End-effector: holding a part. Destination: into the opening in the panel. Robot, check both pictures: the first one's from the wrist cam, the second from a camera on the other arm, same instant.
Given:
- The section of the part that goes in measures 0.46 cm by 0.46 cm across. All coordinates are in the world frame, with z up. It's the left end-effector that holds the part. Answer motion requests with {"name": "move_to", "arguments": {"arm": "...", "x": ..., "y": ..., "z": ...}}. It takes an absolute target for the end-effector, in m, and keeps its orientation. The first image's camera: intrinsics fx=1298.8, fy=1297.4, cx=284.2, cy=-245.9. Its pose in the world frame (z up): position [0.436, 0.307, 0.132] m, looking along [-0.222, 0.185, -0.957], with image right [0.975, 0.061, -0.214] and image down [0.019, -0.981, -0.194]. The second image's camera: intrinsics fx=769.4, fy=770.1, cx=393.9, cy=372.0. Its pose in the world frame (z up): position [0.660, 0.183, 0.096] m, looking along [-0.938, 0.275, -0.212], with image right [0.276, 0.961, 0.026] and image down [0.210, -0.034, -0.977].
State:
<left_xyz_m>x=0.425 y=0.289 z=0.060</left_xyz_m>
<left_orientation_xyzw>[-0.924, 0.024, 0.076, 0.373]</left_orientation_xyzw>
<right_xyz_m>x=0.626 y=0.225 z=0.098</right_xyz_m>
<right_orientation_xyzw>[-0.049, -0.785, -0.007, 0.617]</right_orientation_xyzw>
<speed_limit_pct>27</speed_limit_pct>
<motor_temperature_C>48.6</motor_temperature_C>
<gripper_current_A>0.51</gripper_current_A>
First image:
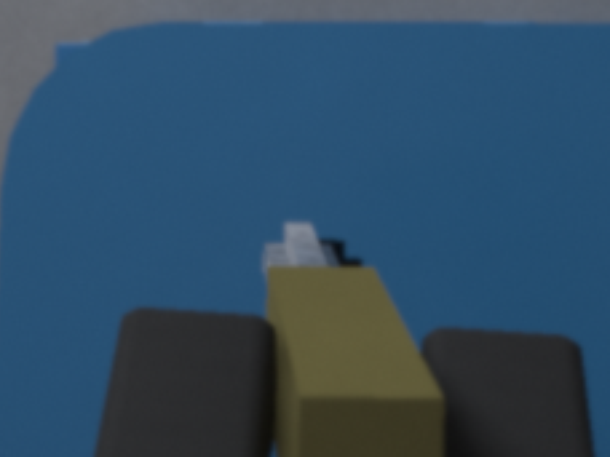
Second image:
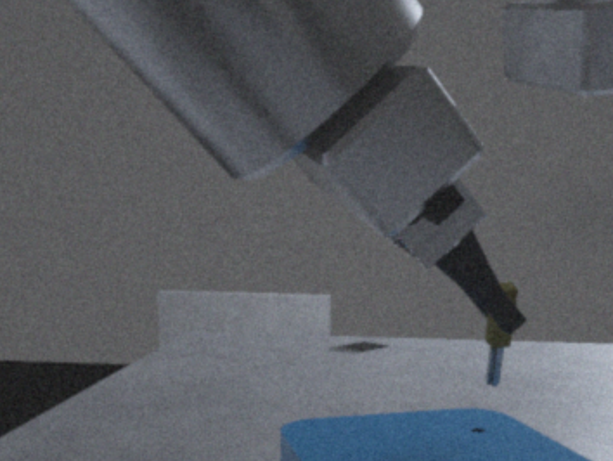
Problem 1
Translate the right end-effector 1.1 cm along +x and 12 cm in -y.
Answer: {"name": "move_to", "arguments": {"arm": "right", "x": 0.637, "y": 0.105, "z": 0.098}}
